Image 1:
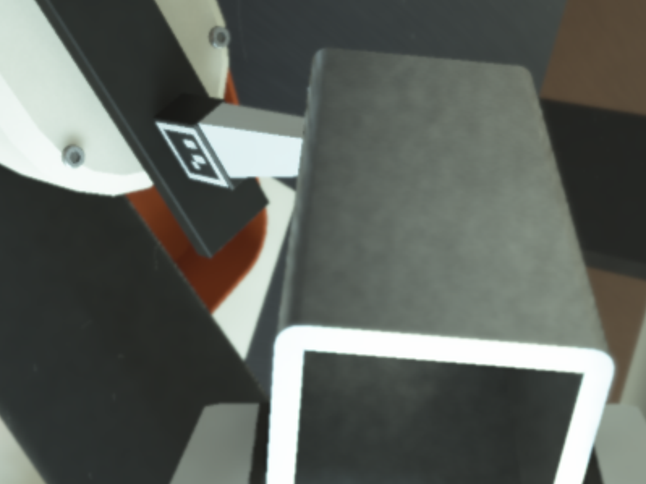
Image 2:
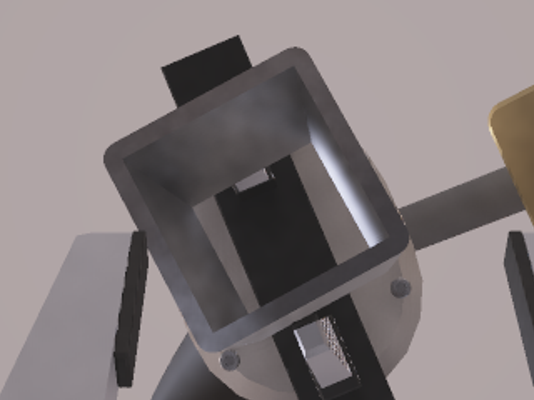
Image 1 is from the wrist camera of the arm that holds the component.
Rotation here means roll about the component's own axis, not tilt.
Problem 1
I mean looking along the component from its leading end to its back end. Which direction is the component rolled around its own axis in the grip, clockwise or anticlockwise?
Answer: Anticlockwise

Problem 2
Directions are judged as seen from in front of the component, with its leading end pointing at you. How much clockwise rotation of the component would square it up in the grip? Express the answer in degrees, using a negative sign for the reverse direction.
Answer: 5.5
